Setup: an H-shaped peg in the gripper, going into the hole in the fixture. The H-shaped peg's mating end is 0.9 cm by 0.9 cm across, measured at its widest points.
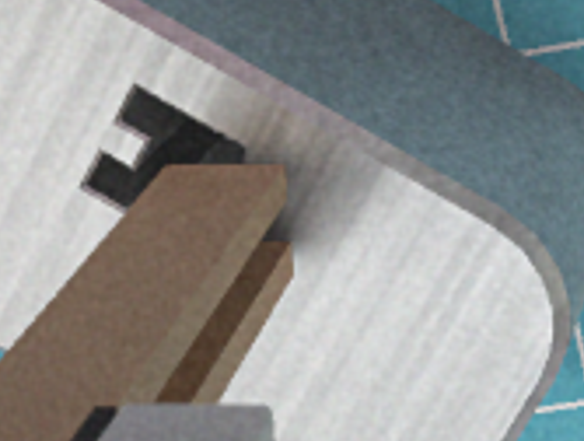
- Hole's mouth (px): [164, 168]
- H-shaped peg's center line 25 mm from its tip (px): [131, 359]
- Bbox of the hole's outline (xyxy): [89, 90, 239, 246]
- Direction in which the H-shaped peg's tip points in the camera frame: [0.02, -0.29, 0.96]
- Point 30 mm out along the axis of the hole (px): [3, 331]
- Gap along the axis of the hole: 2 mm
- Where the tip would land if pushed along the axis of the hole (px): [238, 210]
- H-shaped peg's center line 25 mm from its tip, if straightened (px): [113, 360]
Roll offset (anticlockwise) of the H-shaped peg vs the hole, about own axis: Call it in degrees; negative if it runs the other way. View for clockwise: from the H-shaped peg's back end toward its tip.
+32
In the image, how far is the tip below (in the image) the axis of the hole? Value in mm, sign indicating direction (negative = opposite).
+3
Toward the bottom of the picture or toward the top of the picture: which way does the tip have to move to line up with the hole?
Up
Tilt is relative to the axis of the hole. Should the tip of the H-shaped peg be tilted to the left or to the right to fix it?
The tip should be tilted to the right.
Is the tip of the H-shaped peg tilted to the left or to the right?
The tip is tilted to the left.
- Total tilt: 3°
